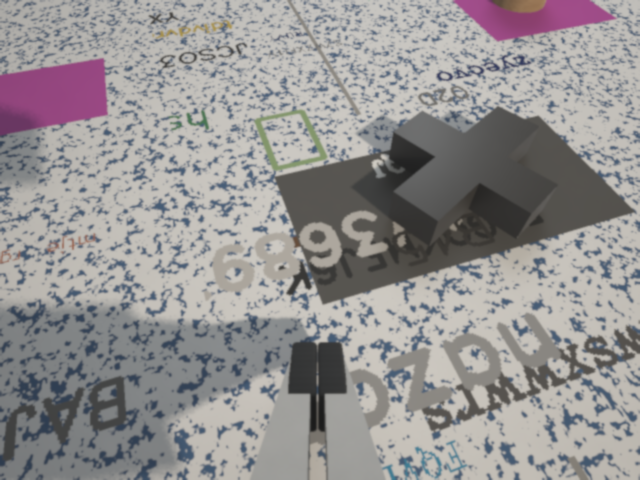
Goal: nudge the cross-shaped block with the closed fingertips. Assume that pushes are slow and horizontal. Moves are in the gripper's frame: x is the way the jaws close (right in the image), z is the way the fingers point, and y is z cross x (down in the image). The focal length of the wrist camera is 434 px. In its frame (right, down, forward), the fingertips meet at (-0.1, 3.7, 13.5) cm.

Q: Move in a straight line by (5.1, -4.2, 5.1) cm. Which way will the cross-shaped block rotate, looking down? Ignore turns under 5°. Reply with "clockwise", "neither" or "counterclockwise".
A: neither

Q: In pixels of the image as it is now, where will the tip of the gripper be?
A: (443, 198)

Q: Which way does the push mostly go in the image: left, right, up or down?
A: up

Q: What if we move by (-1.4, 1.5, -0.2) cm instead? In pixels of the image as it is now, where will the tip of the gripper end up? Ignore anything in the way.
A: (274, 405)

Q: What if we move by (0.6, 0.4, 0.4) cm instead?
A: (334, 364)
